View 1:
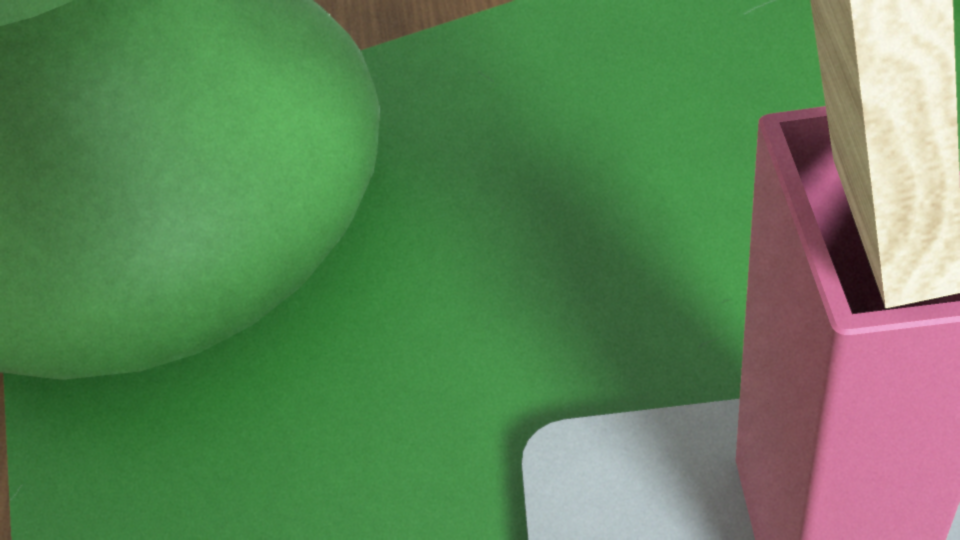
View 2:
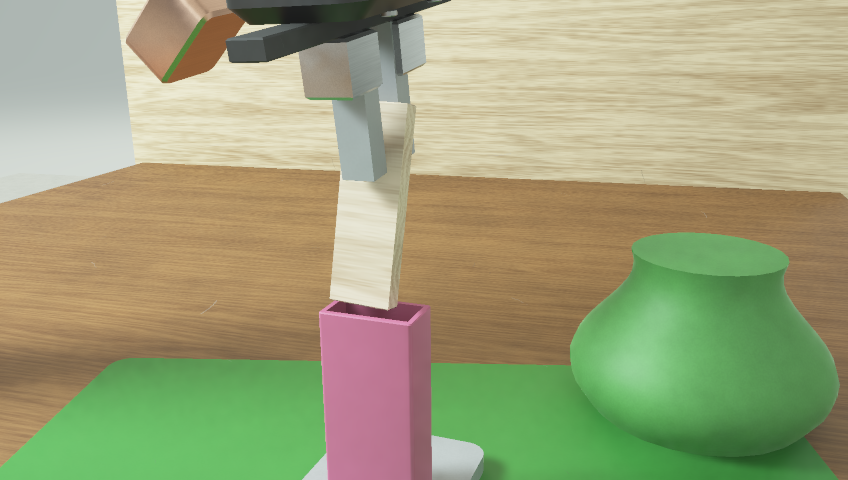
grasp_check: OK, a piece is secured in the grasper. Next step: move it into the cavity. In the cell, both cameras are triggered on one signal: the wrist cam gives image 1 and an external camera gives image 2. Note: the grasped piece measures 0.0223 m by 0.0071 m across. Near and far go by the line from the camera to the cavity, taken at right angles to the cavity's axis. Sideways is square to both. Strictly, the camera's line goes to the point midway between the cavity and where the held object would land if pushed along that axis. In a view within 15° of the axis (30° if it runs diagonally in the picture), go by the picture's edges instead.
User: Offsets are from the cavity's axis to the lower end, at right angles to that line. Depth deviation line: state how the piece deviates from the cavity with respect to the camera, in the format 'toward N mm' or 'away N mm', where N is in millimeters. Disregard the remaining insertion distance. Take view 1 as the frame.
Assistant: toward 4 mm

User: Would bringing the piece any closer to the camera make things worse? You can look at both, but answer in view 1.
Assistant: Yes

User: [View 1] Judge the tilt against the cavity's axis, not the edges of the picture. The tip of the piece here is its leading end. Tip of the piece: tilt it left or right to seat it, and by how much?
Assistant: Left by 11°

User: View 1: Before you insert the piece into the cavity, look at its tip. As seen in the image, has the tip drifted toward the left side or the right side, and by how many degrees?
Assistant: The right side, 11 degrees

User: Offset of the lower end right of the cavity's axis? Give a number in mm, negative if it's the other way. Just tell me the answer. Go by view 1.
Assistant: 2

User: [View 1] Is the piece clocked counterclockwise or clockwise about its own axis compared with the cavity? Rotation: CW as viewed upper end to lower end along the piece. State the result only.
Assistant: clockwise

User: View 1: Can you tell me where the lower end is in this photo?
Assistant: (893, 223)

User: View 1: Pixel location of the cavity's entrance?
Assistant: (881, 200)

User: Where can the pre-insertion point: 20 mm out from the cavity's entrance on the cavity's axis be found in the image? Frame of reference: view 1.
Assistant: (910, 44)

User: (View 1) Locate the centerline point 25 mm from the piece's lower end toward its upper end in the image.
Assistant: (873, 22)

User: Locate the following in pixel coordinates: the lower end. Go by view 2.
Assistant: (363, 303)

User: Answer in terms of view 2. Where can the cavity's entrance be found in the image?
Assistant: (375, 308)

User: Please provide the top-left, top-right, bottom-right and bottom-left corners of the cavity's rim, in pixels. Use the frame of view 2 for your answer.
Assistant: (326, 310), (345, 296), (423, 306), (407, 321)

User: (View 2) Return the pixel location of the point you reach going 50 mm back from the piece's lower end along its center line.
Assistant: (376, 156)

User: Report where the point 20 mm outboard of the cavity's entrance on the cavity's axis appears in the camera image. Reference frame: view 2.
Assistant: (373, 252)

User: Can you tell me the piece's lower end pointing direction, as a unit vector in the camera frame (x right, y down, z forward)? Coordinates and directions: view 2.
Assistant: [-0.10, 0.99, 0.11]

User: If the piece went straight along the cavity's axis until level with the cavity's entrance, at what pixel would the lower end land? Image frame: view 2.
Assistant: (363, 306)

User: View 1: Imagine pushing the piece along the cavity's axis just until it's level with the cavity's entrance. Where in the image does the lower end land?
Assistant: (892, 231)
